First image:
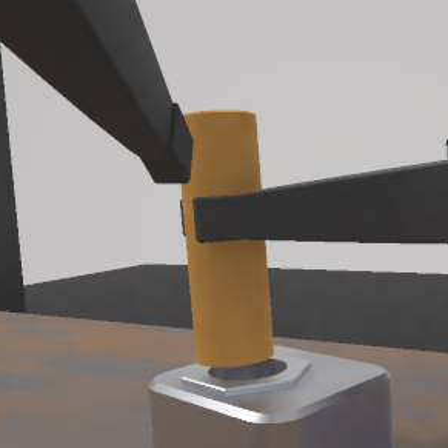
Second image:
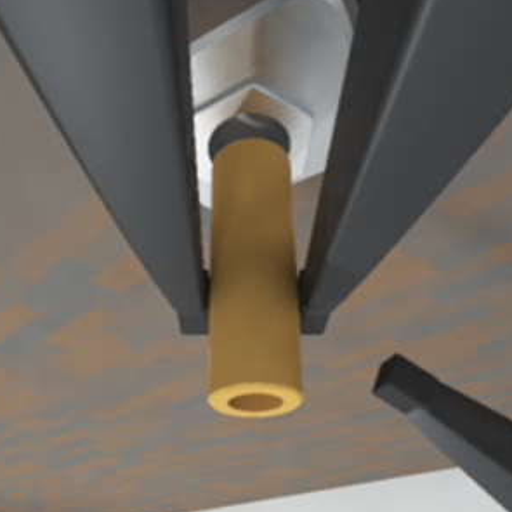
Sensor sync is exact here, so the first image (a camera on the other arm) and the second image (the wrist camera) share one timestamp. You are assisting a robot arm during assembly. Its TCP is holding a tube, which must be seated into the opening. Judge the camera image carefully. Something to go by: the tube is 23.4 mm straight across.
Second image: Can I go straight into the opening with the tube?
Not yet. Shift the tube 4 mm closer to the camera. Then guide it straight in.

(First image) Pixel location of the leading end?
x=235, y=356

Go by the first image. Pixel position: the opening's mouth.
x=248, y=368

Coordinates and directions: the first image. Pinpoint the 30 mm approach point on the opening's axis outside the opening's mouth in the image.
x=242, y=272

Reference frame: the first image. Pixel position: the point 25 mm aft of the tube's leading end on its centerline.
x=228, y=275

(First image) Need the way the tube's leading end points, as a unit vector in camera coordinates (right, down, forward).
[0.06, 0.99, 0.10]

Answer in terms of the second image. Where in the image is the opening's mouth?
x=248, y=148

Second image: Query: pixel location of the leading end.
x=251, y=170

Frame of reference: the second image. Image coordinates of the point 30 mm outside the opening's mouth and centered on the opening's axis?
x=253, y=233

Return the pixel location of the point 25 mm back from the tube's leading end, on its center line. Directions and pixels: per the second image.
x=252, y=241

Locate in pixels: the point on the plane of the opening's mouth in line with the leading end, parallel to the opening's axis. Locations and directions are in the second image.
x=250, y=159

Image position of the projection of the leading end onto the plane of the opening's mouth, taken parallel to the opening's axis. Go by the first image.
x=236, y=370

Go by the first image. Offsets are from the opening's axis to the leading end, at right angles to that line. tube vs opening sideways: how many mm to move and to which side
4 mm, right

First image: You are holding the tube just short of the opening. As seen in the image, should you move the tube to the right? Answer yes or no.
Yes
